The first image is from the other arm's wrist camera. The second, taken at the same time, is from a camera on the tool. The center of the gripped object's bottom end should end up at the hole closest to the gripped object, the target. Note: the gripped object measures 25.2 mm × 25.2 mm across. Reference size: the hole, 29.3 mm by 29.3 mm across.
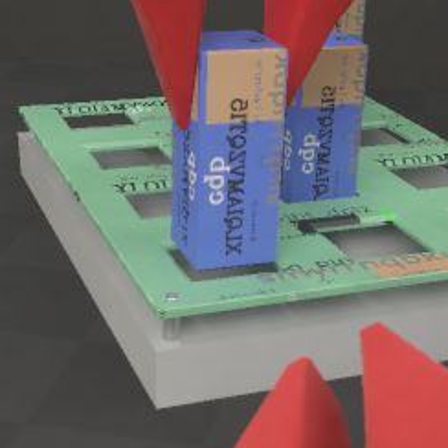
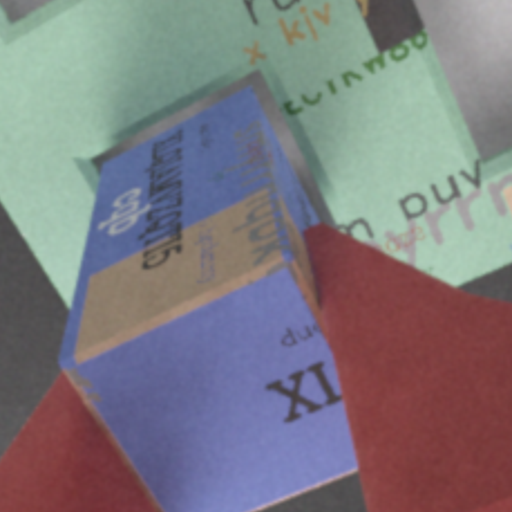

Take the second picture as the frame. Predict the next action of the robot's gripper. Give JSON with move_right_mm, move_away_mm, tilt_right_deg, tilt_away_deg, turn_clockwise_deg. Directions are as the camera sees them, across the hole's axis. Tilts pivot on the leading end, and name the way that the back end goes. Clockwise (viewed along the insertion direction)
{"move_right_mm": 0.4, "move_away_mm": 0.9, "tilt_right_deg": -1, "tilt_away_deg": 0, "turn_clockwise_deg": 0}
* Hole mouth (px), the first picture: (223, 254)
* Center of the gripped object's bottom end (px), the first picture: (222, 252)
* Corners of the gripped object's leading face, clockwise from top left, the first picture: (174, 242), (244, 234), (271, 263), (198, 271)
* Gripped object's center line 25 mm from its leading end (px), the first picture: (224, 174)
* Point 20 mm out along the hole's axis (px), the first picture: (224, 192)
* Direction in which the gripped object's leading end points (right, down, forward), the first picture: [-0.04, 0.86, 0.51]
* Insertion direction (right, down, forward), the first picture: [-0.03, 0.86, 0.51]
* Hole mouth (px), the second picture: (215, 198)
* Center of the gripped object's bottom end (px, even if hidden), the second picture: (212, 193)
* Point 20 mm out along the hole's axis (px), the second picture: (218, 248)
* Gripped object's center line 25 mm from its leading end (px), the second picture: (217, 257)
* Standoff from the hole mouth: 0.0 cm
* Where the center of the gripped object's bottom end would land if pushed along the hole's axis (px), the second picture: (212, 192)
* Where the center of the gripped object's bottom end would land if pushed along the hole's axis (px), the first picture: (222, 253)
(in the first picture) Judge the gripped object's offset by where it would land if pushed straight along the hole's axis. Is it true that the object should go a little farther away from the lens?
No
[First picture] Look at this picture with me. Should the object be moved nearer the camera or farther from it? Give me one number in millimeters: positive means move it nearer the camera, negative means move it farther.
+1 mm
